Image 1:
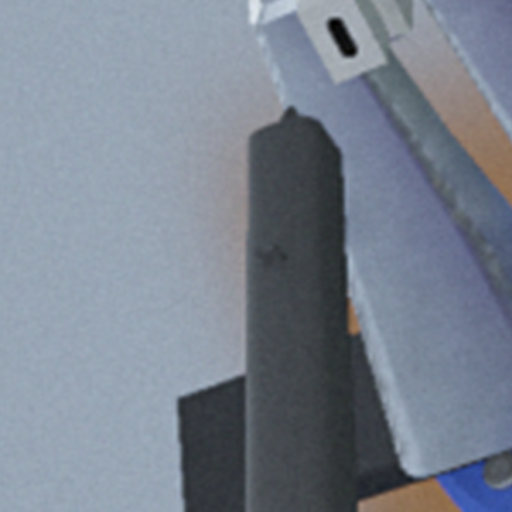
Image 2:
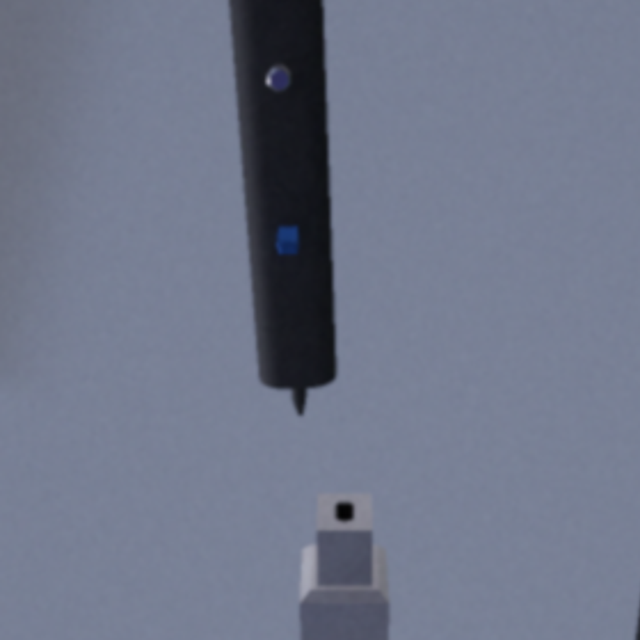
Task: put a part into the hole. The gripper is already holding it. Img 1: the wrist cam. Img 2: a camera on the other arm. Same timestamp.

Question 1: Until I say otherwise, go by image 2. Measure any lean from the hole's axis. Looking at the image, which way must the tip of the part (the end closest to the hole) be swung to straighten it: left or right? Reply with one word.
left

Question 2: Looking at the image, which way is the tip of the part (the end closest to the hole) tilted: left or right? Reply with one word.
right

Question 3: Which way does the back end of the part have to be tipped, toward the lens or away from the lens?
Away from the lens

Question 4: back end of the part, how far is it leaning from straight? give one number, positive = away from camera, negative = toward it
-13°

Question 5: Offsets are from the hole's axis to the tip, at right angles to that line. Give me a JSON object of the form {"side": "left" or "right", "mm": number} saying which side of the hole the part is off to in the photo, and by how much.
{"side": "left", "mm": 3.8}

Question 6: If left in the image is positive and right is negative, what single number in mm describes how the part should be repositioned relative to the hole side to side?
-3.8 mm

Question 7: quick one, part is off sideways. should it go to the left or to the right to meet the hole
to the right
